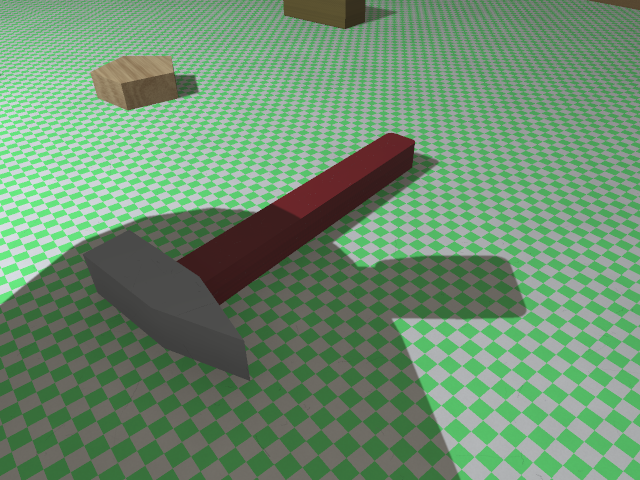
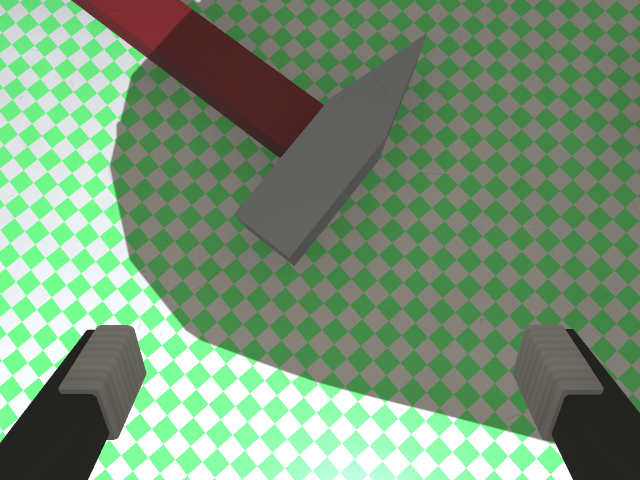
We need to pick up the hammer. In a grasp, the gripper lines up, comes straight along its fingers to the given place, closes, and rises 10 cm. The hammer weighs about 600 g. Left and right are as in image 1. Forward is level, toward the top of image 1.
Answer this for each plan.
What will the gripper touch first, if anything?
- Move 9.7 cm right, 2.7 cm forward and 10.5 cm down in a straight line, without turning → The hammer
